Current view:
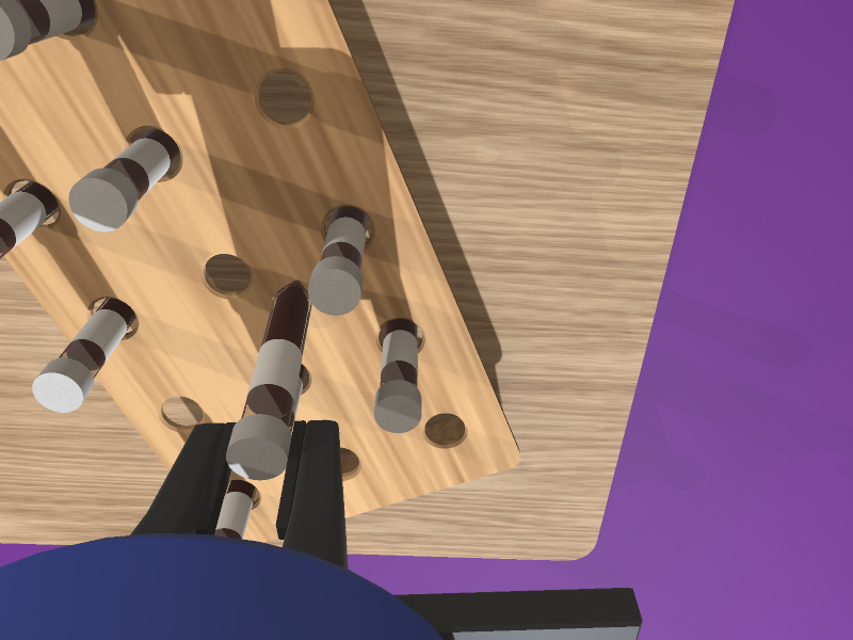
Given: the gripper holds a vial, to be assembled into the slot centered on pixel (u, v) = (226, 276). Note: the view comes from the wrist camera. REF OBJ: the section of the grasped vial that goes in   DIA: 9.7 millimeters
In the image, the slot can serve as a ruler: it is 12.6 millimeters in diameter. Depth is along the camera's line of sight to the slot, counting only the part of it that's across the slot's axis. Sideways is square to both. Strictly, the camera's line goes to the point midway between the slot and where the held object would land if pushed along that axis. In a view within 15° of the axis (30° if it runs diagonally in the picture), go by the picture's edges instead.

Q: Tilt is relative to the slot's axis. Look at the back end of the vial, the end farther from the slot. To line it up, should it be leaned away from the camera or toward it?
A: Toward it
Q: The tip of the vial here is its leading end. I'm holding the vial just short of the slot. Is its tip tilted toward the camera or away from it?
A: Toward the camera.
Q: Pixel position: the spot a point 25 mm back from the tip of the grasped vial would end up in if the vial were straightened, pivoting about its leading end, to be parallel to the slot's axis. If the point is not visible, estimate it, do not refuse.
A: (281, 332)
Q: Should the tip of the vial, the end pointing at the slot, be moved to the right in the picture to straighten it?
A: Yes
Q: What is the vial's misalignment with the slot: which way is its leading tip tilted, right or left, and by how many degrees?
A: Left, 3.0 degrees
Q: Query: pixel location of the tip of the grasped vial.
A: (297, 283)
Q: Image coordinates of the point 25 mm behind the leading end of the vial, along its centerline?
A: (284, 340)
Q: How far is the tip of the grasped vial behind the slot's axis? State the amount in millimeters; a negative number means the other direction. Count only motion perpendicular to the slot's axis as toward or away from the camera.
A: -9
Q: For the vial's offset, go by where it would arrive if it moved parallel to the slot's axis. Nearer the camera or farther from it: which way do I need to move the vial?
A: Farther from it.
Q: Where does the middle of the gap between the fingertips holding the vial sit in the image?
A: (267, 427)
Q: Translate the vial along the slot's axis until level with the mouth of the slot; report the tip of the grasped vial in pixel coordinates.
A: (300, 274)
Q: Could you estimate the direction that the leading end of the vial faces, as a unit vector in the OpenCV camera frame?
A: [-0.03, -0.58, 0.82]
